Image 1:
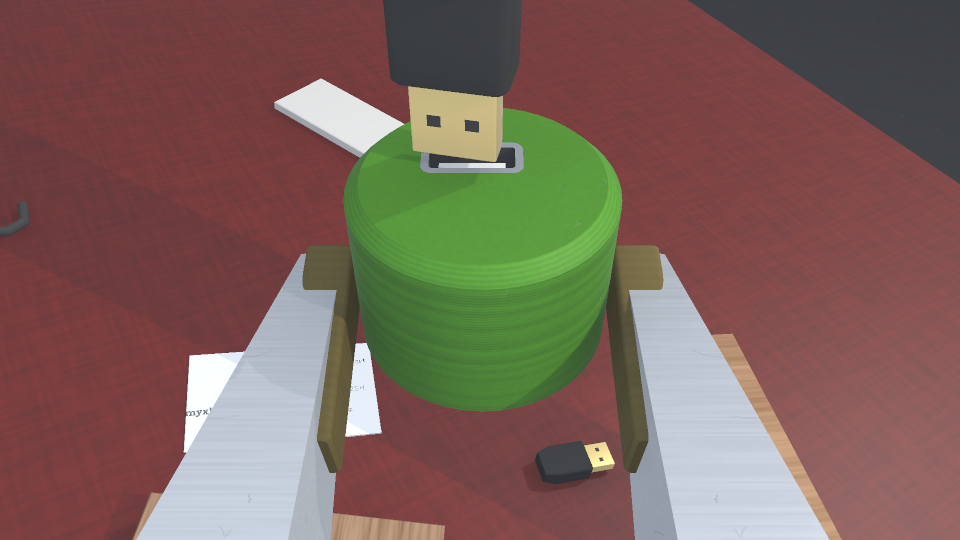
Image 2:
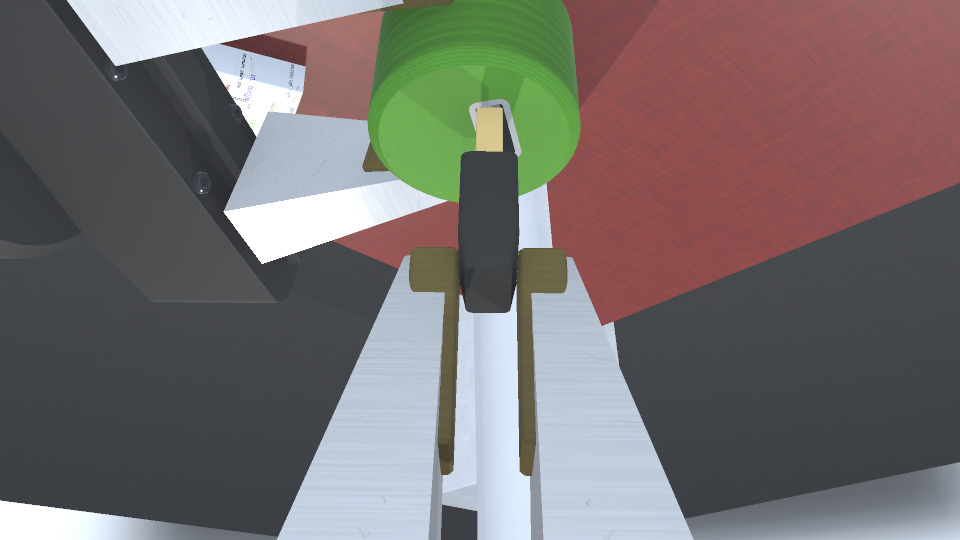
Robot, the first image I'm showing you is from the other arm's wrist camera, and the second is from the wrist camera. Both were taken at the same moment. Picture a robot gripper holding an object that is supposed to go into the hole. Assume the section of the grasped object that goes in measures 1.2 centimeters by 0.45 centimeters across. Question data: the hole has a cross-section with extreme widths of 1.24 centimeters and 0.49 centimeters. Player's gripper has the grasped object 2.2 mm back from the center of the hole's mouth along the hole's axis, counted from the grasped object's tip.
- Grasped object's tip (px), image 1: [457, 148]
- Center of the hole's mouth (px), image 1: [472, 157]
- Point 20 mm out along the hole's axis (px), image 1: [470, 30]
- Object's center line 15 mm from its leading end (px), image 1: [455, 53]
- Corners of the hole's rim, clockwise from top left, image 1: [429, 147], [514, 147], [515, 168], [428, 168]
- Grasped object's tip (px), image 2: [489, 132]
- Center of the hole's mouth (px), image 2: [495, 131]
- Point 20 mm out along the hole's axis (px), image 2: [495, 215]
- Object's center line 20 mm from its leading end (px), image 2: [488, 218]
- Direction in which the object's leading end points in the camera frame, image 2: [0.01, -0.80, 0.61]
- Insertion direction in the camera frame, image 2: [0.01, -0.80, 0.61]
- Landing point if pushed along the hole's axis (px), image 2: [489, 123]
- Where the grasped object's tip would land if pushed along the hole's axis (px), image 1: [458, 160]
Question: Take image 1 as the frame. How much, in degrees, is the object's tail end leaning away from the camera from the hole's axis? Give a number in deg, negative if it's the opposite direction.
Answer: 0
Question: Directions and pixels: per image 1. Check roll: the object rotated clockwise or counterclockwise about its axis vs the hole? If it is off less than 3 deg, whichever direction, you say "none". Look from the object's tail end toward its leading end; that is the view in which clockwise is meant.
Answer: Clockwise
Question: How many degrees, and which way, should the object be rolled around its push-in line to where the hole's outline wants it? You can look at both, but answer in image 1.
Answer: 13° counterclockwise.
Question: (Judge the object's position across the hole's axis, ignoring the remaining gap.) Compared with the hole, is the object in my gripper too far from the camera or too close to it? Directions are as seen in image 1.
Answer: It's too close to the camera.
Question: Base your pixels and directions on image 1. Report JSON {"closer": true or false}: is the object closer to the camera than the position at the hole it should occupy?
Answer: {"closer": true}
